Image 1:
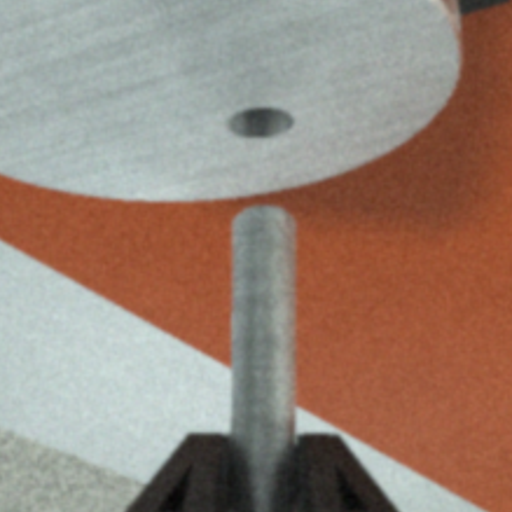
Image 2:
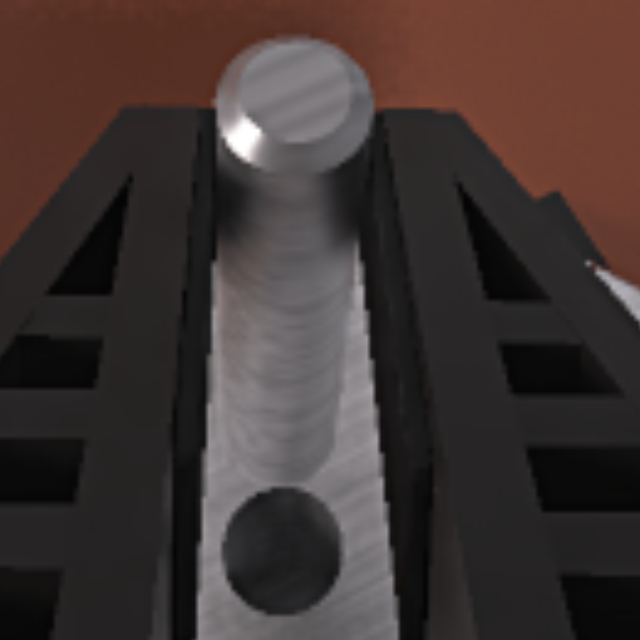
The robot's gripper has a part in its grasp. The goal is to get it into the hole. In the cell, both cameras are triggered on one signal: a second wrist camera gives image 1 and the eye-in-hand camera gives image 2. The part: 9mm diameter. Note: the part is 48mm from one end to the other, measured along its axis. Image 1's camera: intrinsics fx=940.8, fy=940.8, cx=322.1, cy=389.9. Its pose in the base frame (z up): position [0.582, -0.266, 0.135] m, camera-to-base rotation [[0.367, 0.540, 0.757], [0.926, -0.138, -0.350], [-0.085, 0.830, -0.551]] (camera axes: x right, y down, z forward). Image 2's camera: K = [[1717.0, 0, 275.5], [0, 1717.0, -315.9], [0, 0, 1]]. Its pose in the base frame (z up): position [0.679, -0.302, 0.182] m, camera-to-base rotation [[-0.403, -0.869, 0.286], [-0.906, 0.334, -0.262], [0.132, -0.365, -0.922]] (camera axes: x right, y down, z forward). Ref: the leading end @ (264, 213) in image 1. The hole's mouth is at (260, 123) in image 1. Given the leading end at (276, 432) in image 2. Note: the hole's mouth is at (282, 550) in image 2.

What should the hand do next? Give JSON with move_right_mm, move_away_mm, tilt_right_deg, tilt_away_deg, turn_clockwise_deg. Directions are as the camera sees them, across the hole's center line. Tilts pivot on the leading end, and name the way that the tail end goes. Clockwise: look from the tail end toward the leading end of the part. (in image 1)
{"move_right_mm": 0.4, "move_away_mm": -4.4, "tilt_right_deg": 5, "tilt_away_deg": 1, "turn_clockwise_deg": 0}
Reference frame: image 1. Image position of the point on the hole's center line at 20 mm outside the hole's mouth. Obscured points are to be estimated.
(271, 260)
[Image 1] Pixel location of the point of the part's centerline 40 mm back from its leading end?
(263, 495)
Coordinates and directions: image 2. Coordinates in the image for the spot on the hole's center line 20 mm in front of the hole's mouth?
(265, 448)
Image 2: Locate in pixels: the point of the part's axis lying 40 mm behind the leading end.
(291, 164)
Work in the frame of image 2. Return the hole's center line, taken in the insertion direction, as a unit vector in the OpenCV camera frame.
[0.06, 0.71, 0.70]
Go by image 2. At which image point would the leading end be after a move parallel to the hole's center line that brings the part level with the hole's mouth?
(285, 491)
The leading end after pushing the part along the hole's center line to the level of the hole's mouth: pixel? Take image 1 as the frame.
(258, 137)
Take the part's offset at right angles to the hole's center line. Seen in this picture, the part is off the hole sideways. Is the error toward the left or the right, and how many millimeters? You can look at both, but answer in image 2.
Toward the right, 1.0 mm
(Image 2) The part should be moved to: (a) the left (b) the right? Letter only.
a
